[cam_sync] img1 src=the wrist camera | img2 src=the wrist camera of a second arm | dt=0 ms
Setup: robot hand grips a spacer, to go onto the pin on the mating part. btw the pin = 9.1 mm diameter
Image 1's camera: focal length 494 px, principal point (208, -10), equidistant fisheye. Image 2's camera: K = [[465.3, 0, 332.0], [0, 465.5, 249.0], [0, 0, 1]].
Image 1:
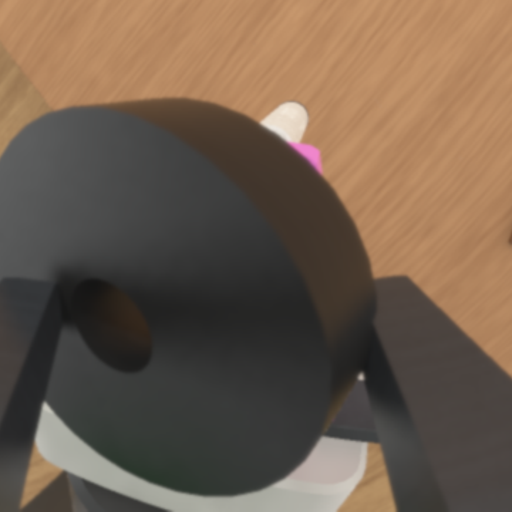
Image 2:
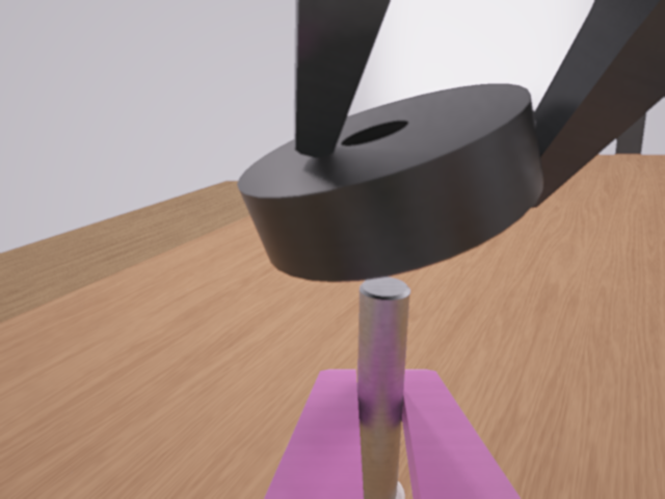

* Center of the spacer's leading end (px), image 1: (185, 283)
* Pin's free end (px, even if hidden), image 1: (219, 211)
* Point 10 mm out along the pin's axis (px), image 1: (200, 235)
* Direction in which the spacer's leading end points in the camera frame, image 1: [0.55, 0.10, 0.83]
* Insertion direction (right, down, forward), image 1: [0.25, 0.14, 0.96]
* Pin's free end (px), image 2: (384, 286)
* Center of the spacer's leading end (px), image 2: (395, 207)
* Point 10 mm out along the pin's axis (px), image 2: (387, 232)
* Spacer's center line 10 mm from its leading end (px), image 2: (378, 147)
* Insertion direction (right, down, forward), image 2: [0.00, 0.94, 0.35]
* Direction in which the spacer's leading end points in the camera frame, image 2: [0.31, 0.86, 0.41]
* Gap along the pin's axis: 15.6 mm
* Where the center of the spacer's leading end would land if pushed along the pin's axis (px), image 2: (391, 296)
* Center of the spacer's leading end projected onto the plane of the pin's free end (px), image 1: (218, 238)
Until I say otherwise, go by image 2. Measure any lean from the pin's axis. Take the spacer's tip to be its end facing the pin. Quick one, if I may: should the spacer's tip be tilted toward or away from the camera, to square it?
Toward
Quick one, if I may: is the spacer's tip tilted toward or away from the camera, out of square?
Away
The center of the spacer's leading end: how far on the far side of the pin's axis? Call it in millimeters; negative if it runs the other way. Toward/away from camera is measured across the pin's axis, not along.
-3.9
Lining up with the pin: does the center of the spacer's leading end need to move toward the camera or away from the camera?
Away
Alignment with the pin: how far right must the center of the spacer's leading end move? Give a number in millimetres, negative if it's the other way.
-1.2
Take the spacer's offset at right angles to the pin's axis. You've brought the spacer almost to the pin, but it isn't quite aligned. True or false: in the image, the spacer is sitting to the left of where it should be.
False
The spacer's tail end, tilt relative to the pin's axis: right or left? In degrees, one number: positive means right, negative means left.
-17.4
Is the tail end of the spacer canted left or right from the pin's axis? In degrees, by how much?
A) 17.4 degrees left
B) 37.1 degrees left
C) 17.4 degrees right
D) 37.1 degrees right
A
